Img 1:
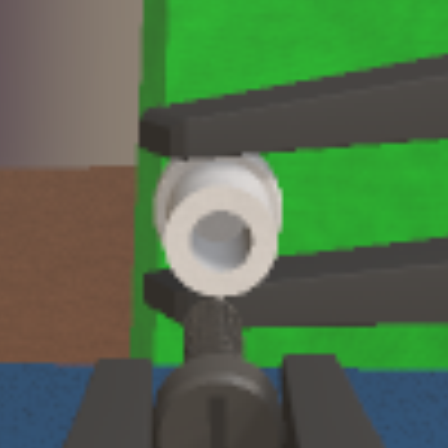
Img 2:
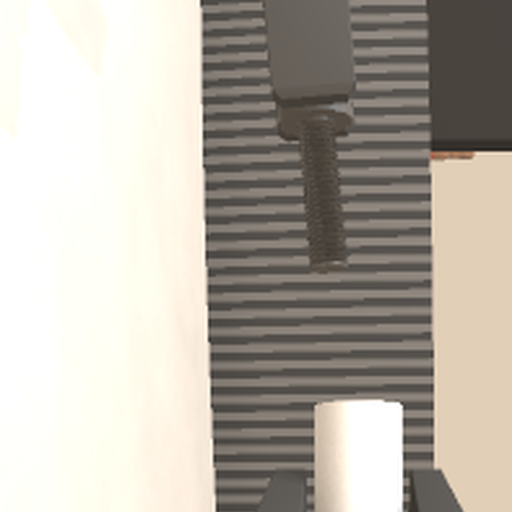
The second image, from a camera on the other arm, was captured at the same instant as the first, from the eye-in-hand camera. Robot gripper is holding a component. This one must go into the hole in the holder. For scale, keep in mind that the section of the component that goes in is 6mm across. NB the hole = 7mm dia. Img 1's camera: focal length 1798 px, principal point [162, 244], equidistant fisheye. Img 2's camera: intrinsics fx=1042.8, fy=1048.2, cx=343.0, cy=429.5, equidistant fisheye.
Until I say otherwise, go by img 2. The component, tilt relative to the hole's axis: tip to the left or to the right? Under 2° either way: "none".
Right
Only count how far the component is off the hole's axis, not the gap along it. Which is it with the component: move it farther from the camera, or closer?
Move it closer to the camera, 1.3 mm.
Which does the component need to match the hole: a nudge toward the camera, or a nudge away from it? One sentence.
It needs a nudge toward the camera.
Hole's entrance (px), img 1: [221, 241]
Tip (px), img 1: [212, 325]
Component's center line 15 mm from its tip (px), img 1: [215, 379]
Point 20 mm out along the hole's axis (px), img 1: [224, 282]
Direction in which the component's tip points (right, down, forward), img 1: [0.01, -0.29, 0.96]
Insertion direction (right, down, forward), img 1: [0.02, -0.21, 0.98]
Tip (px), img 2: [329, 269]
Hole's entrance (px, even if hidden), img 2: [358, 405]
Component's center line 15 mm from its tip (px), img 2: [320, 174]
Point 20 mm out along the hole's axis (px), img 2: [358, 270]
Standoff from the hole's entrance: 20.5 mm
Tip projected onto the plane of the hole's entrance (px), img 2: [329, 406]
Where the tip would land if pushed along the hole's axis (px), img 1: [209, 279]
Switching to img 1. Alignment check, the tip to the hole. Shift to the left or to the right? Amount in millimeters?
1.2 mm right
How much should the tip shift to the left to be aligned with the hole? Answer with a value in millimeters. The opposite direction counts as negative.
-1.2
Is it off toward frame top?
No
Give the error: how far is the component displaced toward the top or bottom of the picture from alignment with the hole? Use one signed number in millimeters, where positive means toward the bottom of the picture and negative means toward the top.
+4.3 mm
